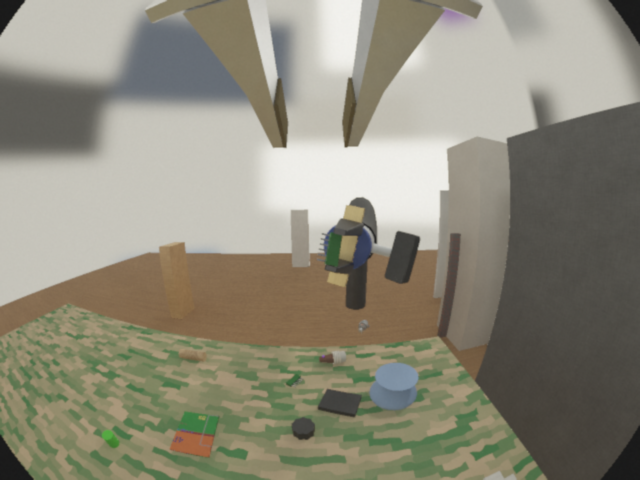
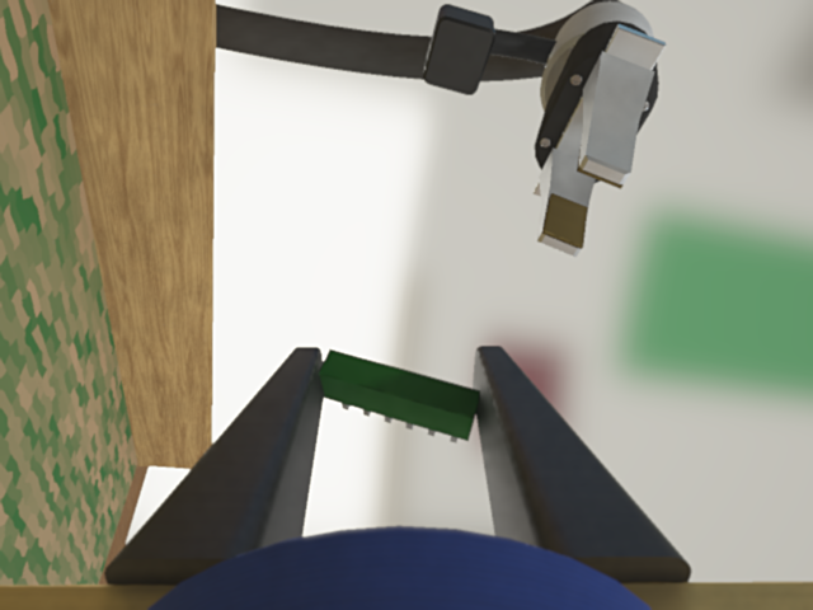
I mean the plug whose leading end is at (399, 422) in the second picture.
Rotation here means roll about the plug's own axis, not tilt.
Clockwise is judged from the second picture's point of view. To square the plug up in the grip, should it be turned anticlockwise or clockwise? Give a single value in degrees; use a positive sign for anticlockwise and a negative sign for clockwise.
18
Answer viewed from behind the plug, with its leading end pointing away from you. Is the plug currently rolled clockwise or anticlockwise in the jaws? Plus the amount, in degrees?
clockwise, 18°
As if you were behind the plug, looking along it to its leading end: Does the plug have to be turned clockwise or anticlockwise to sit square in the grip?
anticlockwise
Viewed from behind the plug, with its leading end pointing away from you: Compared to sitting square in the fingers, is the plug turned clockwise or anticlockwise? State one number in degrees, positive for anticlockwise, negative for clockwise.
-18
